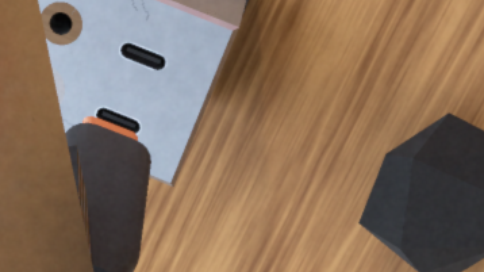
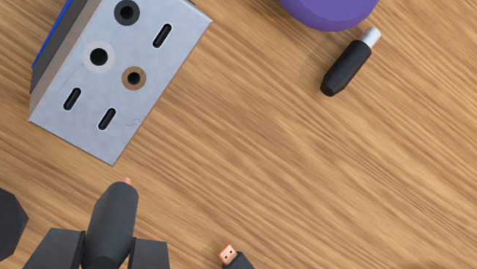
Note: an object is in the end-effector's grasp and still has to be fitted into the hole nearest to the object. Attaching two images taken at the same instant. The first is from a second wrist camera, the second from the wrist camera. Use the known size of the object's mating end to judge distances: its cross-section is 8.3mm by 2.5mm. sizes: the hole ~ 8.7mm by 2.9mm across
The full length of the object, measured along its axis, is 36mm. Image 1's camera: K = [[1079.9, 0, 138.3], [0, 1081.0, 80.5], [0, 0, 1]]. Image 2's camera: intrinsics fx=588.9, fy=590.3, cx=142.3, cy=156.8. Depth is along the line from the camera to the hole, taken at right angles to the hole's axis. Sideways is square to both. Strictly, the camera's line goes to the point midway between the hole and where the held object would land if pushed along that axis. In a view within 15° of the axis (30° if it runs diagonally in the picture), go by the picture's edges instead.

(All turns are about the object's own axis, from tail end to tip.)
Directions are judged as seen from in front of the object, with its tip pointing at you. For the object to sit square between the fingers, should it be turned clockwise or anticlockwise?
Clockwise
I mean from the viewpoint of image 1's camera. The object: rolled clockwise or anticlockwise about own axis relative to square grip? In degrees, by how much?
Clockwise, 31°
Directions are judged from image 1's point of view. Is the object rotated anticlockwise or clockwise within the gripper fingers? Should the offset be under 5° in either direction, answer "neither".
Clockwise
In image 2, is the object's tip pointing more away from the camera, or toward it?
Away
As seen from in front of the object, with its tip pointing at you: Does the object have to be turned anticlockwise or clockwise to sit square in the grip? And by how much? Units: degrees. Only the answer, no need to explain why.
Clockwise, 31°
